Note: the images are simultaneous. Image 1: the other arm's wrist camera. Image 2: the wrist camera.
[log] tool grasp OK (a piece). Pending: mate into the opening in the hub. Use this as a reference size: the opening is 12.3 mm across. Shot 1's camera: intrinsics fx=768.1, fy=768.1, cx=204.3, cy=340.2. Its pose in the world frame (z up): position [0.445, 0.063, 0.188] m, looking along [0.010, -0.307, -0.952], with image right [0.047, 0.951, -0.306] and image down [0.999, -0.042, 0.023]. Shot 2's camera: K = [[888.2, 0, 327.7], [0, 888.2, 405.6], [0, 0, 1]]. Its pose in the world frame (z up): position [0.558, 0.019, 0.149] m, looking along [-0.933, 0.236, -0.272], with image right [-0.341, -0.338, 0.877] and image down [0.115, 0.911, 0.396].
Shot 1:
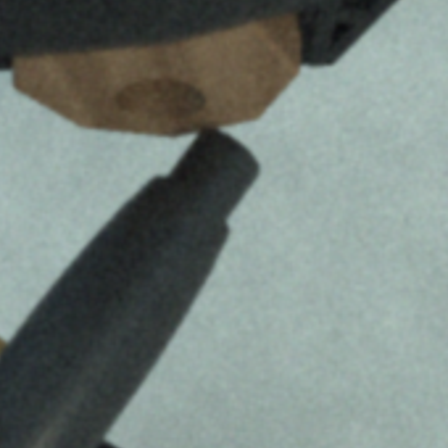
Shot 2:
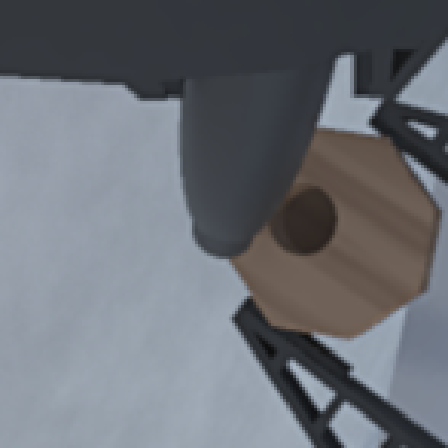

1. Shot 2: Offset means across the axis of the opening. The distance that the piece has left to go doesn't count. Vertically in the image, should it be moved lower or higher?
Higher

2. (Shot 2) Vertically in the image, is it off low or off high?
Low

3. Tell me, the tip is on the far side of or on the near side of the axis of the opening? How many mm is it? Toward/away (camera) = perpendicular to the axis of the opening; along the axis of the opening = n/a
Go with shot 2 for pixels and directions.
Far side, 13.0 mm

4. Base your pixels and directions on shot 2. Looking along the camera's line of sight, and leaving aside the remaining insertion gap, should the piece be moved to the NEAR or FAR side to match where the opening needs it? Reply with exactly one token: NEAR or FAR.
NEAR

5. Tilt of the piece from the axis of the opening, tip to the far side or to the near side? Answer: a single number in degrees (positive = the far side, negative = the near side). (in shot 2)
23

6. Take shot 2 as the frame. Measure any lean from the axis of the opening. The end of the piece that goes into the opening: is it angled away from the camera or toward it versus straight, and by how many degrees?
Away from the camera, 23°

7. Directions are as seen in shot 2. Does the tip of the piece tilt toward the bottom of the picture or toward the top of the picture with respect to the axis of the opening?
Down

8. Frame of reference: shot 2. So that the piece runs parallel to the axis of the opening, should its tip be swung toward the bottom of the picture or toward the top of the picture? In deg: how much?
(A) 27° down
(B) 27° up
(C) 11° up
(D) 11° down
B
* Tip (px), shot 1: (230, 151)
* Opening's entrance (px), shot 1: (160, 100)
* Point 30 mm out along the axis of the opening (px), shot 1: (159, 320)
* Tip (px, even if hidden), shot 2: (222, 231)
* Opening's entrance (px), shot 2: (302, 219)
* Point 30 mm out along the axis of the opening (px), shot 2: (251, 212)
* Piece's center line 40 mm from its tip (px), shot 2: (253, 94)
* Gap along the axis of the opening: 3.8 mm
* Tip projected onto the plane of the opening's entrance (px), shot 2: (229, 231)
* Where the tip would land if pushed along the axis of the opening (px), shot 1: (230, 127)
